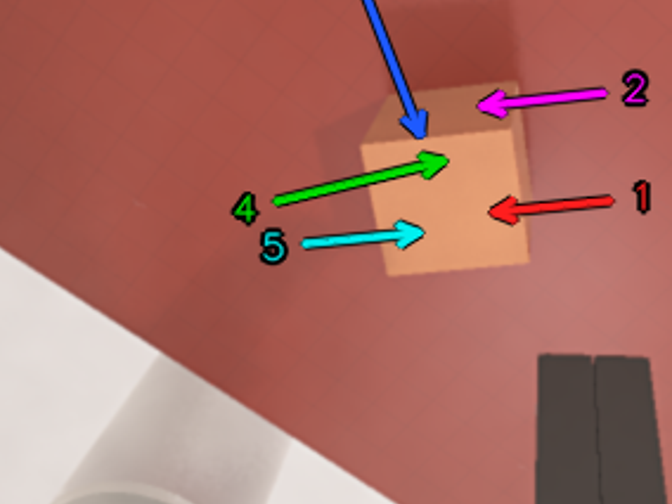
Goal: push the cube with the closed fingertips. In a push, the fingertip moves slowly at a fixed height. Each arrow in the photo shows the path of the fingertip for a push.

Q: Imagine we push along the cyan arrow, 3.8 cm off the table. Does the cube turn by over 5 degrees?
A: Yes

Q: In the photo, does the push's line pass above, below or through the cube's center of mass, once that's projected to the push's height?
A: Below it

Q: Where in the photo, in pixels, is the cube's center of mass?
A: (455, 174)
